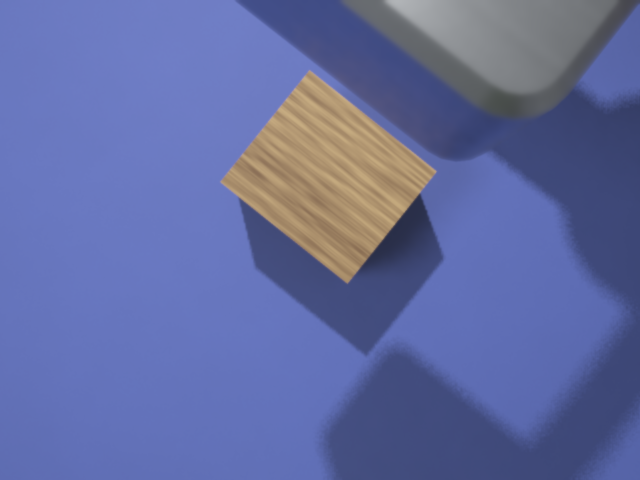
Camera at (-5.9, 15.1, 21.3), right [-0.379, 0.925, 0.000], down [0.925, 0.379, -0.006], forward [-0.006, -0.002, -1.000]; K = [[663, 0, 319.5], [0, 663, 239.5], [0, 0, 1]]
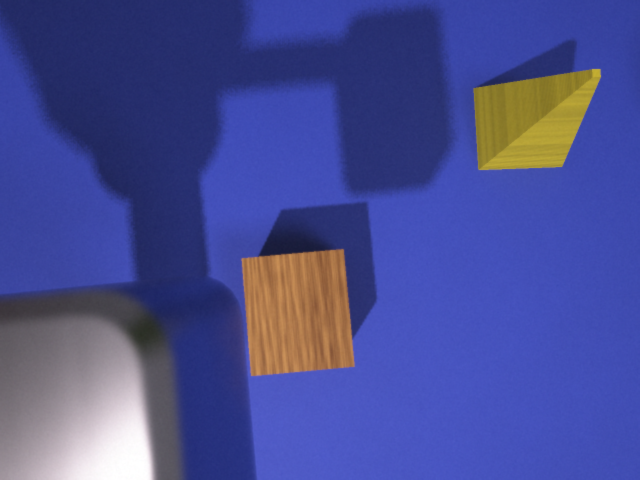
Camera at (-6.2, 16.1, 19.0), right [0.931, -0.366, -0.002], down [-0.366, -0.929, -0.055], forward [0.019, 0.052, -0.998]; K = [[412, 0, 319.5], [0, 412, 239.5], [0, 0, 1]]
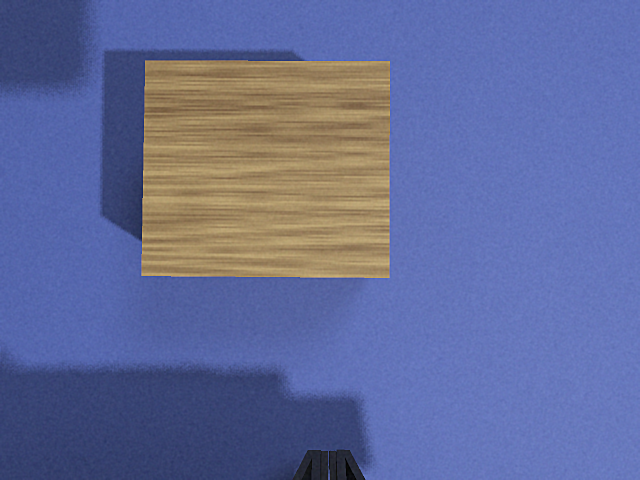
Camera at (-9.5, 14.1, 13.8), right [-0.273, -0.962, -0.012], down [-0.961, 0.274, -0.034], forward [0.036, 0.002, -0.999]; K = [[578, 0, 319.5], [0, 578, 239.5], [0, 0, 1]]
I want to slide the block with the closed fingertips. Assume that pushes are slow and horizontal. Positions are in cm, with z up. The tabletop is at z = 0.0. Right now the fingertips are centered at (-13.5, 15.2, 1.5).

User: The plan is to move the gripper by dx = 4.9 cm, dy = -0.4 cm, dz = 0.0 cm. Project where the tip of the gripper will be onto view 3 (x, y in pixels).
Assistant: (285, 228)

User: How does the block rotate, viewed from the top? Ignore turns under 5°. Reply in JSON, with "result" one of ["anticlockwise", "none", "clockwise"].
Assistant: {"result": "none"}
